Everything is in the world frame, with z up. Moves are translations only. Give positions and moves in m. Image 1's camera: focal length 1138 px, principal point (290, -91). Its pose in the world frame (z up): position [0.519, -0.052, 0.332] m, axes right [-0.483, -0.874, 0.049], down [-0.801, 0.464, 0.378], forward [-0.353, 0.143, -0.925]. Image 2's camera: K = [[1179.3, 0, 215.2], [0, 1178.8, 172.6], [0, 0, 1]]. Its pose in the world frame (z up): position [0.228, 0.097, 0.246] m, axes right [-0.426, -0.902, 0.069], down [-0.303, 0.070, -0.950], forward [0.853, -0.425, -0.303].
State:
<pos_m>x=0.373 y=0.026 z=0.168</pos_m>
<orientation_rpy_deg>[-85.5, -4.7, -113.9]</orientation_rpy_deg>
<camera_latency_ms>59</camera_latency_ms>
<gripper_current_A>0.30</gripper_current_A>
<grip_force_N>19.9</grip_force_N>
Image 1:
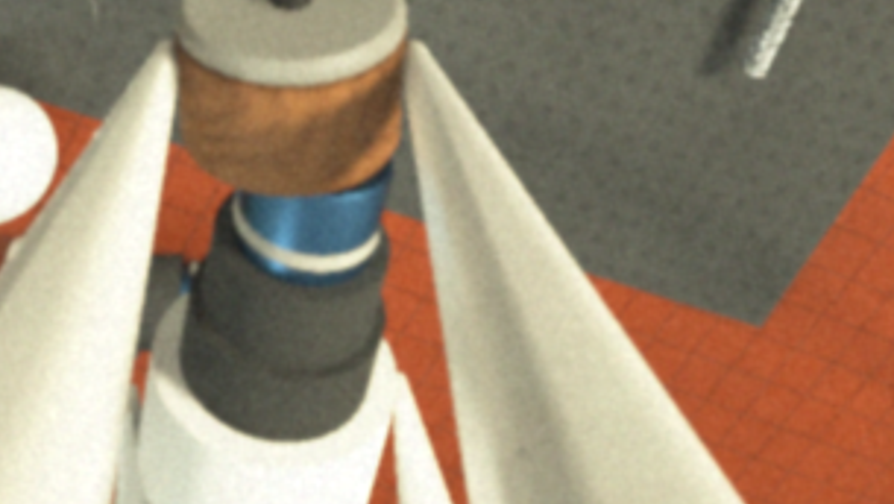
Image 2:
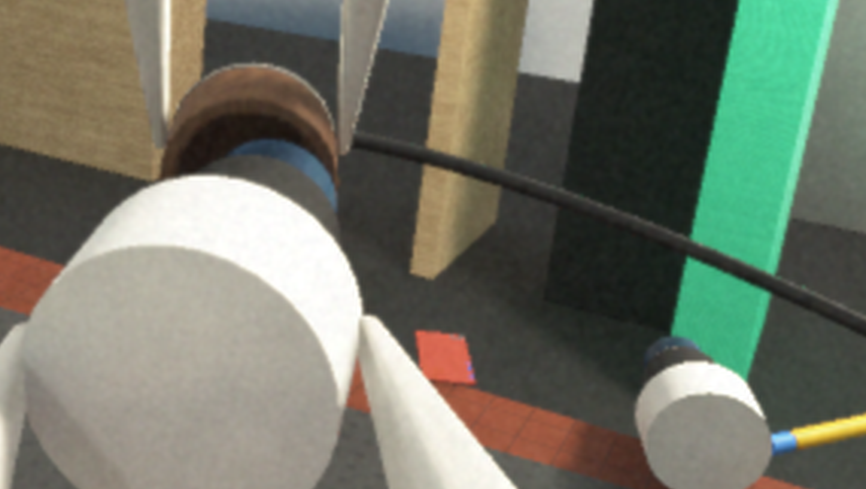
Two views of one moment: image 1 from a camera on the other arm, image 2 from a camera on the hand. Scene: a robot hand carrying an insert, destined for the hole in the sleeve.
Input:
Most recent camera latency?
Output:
59 ms
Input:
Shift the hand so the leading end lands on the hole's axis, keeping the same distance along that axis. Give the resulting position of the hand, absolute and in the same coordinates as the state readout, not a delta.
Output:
x=0.375 y=0.031 z=0.169
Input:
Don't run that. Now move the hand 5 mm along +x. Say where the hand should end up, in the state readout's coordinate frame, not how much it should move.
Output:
x=0.378 y=0.026 z=0.168
